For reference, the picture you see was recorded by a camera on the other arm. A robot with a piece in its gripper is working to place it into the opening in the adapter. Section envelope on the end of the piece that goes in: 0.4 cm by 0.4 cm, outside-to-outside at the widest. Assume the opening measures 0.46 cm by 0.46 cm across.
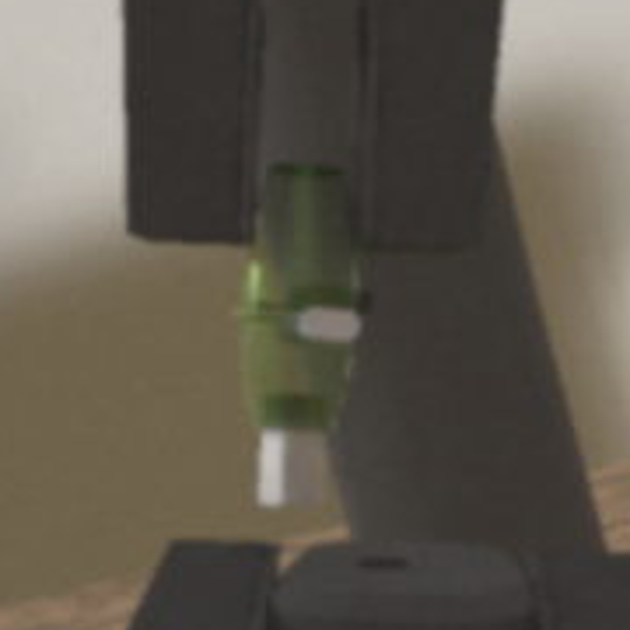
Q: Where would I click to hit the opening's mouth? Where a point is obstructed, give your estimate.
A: (383, 563)
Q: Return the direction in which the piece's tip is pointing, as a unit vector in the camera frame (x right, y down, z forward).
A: [-0.03, 0.98, -0.18]
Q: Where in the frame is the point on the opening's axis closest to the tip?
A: (385, 502)
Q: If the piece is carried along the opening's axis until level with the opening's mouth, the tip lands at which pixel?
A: (287, 567)
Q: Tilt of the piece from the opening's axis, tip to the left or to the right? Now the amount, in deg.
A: Left, 0.5°
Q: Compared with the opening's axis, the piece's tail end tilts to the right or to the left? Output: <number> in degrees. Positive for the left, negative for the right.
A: -0.5
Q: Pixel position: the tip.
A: (289, 505)
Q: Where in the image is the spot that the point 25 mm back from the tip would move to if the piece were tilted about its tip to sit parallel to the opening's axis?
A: (302, 196)
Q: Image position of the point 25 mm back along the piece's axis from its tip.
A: (305, 201)
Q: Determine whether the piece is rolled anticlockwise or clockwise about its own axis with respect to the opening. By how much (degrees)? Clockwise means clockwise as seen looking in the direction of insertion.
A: Hard to tell from this view: somewhere between 19.0° anticlockwise and 51.0° anticlockwise. A closer look or another angle would help.
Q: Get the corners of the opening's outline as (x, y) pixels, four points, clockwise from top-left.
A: (356, 557), (410, 558), (410, 568), (354, 567)
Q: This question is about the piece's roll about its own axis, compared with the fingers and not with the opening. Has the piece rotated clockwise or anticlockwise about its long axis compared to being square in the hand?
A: Anticlockwise
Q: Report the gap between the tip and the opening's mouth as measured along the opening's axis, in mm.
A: 5 mm
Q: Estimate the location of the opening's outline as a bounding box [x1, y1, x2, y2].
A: [354, 557, 410, 568]
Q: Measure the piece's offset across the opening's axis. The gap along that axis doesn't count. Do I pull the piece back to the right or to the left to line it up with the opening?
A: right
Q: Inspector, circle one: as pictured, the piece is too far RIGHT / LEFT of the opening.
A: Left
